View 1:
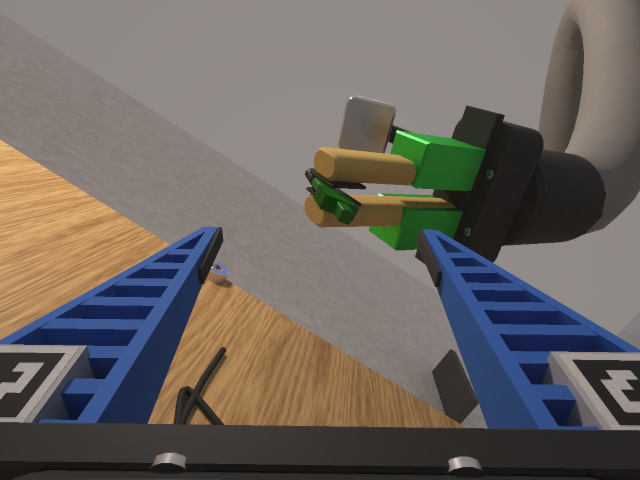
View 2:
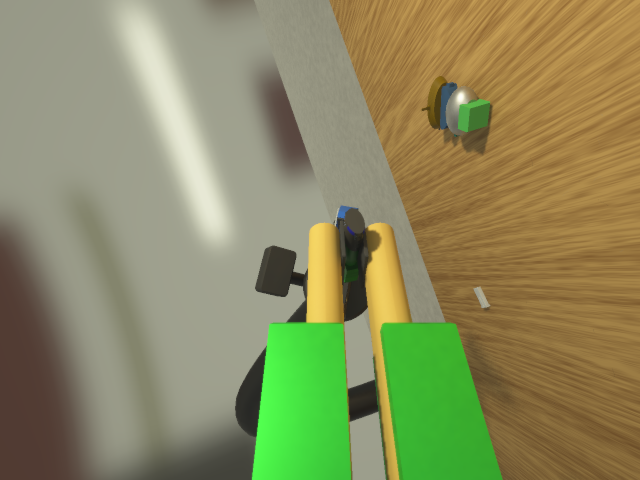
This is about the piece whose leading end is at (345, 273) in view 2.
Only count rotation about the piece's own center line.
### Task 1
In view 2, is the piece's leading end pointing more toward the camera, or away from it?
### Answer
Away

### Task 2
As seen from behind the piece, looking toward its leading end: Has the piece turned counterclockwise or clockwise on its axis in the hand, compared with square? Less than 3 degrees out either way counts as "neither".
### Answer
Counterclockwise
